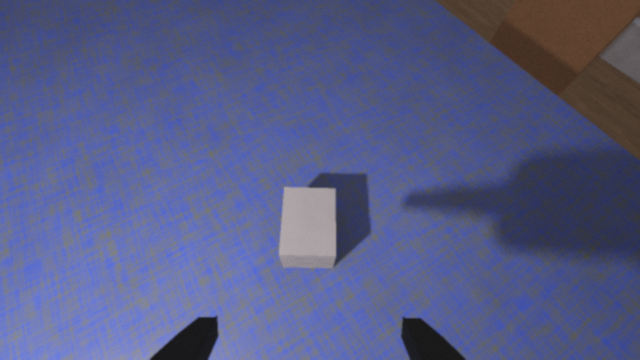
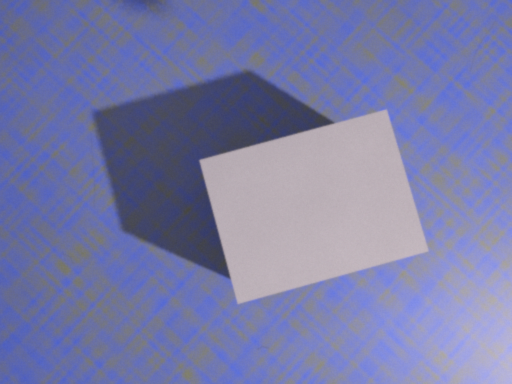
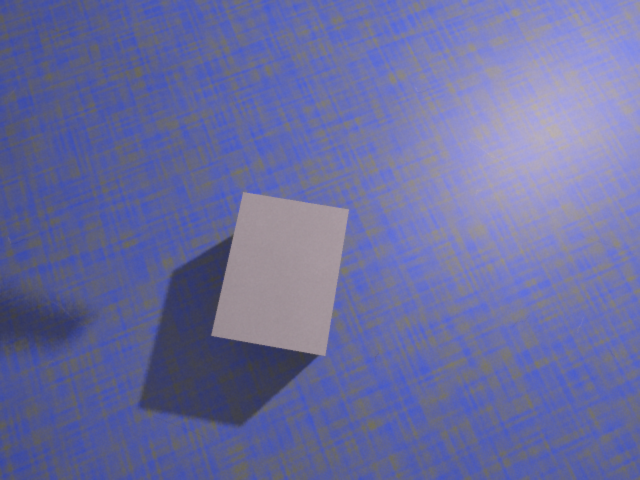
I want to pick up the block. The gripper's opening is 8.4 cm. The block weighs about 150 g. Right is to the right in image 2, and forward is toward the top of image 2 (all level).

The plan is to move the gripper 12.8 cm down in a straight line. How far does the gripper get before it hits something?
All the way
